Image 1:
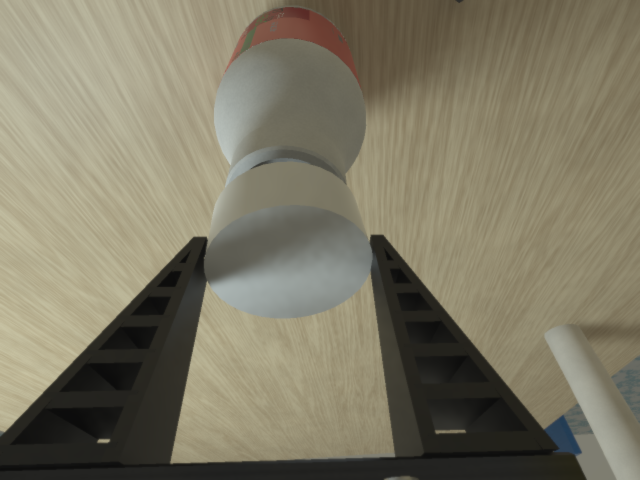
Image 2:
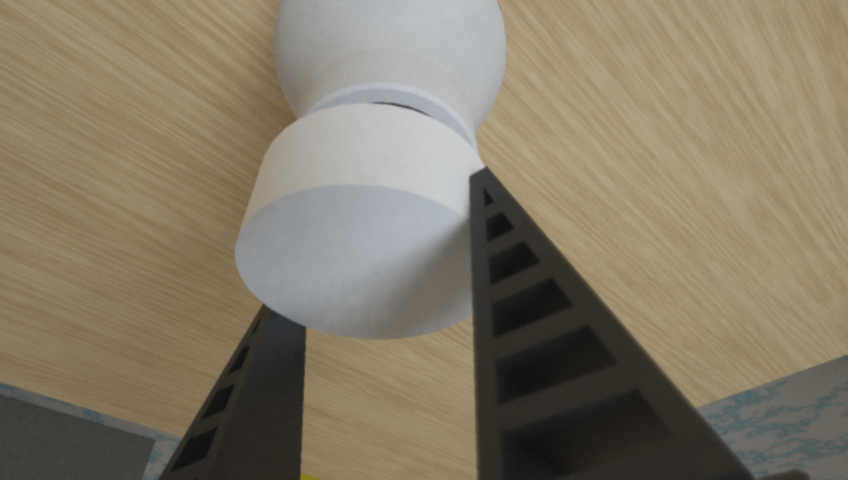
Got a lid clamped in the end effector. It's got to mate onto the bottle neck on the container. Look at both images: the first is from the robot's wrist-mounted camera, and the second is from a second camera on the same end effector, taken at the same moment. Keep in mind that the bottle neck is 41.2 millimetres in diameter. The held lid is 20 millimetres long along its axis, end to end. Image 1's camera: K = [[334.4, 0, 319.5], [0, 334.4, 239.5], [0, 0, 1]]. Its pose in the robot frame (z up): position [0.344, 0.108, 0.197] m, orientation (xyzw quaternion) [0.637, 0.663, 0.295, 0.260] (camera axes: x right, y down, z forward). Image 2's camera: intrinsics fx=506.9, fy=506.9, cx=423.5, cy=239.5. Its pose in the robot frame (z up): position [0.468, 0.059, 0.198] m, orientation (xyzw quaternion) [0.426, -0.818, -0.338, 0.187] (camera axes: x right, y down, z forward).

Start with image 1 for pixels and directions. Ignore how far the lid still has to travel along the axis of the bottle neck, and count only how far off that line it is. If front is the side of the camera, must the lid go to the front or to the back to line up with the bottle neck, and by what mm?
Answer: To the front, 1.4 mm.
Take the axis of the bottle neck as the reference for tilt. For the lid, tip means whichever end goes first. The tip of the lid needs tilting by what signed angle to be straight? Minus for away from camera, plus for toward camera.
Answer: +3.2°
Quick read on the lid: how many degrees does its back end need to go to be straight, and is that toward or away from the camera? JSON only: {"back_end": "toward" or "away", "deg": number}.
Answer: {"back_end": "away", "deg": 3.2}
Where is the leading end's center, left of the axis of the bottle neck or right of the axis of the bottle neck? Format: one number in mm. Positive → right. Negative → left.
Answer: +0.6
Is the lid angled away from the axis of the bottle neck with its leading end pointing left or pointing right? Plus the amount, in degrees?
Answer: 4.4° left
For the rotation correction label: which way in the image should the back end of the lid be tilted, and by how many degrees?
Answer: Left, 4.4°
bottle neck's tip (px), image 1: [287, 201]
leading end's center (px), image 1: [287, 224]
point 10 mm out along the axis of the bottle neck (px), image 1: [286, 222]
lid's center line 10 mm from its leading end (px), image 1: [289, 246]
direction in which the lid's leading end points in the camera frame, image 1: [-0.11, -0.68, 0.72]
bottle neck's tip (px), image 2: [384, 171]
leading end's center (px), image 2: [376, 197]
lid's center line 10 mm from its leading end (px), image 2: [372, 235]
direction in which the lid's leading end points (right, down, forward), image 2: [0.02, -0.77, 0.64]
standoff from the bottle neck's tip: 9.8 mm
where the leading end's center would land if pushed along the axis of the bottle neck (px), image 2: [378, 168]
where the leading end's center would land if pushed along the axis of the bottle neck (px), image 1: [288, 204]
